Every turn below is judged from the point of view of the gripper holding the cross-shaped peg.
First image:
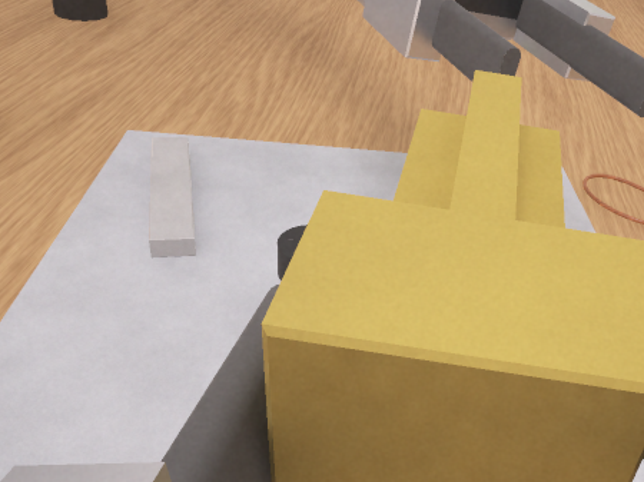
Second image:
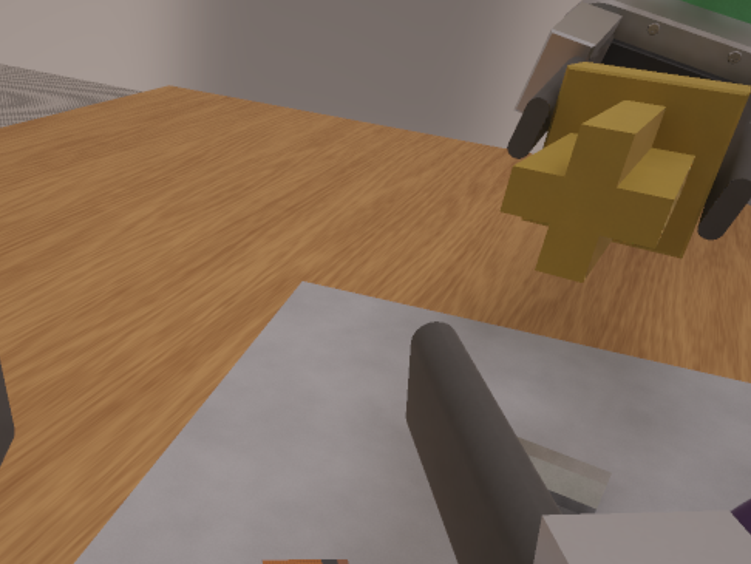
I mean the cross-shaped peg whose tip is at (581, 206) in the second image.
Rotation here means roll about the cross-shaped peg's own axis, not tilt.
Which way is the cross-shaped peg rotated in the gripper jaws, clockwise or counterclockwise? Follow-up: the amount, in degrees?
12° clockwise
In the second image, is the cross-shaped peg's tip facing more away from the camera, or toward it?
toward
